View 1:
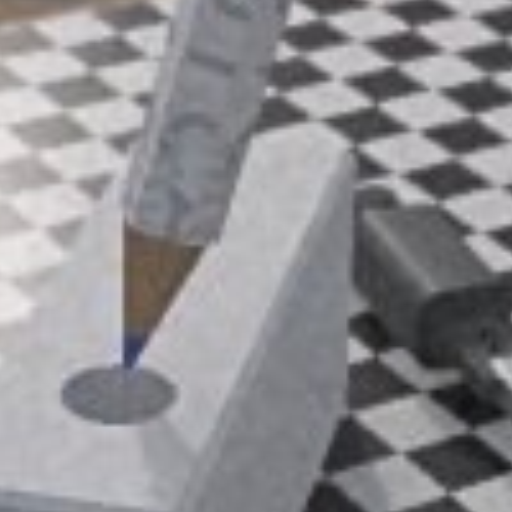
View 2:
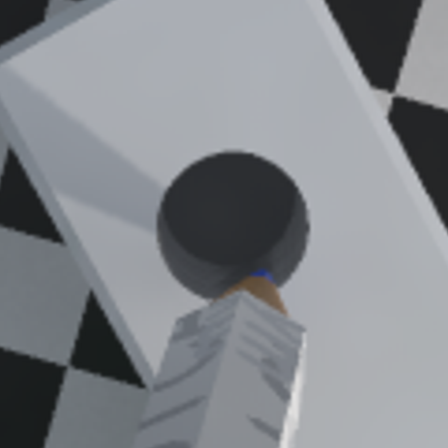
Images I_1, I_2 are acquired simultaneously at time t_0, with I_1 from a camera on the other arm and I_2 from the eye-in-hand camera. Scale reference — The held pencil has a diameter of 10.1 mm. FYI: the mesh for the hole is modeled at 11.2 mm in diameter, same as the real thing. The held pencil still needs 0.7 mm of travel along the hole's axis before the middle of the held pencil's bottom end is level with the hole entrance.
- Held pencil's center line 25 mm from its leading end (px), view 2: [222, 420]
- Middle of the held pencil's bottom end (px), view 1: [126, 366]
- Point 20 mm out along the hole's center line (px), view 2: [236, 255]
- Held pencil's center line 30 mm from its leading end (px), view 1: [213, 74]
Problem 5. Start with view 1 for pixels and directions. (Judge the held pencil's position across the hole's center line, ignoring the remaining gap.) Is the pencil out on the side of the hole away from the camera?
Yes
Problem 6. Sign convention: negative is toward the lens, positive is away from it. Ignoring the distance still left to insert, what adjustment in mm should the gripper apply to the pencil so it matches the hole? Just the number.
-4.0
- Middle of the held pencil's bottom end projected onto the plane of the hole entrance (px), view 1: [127, 372]
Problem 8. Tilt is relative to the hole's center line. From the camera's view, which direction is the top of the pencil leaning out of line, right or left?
Right
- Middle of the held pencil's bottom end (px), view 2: [262, 276]
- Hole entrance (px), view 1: [118, 394]
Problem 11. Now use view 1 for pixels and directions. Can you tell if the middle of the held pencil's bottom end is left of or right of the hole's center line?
Right
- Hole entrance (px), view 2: [232, 228]
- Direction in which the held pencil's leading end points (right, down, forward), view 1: [-0.29, 0.83, 0.47]
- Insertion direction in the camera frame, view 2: [0.04, -0.20, 0.98]
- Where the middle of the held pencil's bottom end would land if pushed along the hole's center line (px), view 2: [262, 274]
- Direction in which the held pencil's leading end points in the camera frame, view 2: [0.17, -0.46, 0.87]
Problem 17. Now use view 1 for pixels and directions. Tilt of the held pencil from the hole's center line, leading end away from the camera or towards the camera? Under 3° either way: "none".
Towards
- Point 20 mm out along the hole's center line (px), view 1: [114, 203]
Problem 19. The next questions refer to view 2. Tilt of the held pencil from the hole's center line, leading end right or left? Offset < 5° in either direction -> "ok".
Right
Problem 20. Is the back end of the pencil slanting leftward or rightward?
It slants leftward.
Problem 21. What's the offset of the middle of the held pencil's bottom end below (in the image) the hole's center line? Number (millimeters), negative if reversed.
3.4
